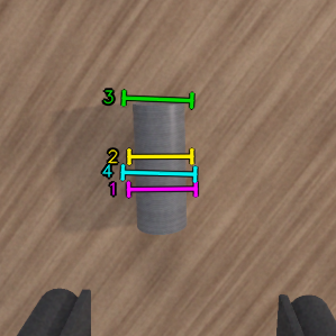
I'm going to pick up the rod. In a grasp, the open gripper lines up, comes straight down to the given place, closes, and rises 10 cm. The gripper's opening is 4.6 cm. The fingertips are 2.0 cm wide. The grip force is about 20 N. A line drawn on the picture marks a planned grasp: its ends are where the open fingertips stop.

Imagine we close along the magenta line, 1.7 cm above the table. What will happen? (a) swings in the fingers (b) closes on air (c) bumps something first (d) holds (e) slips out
d
